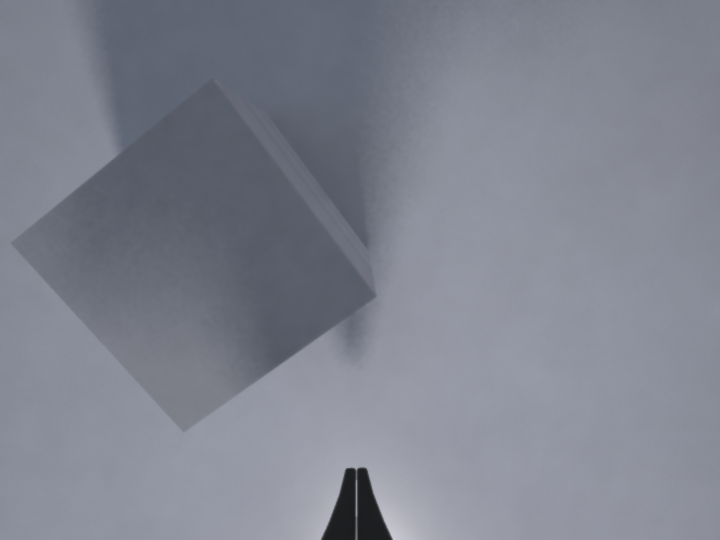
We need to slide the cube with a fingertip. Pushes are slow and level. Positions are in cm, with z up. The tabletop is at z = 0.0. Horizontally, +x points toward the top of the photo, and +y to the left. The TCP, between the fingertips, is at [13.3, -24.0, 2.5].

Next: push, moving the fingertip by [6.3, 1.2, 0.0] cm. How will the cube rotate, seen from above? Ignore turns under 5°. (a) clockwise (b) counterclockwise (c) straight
b
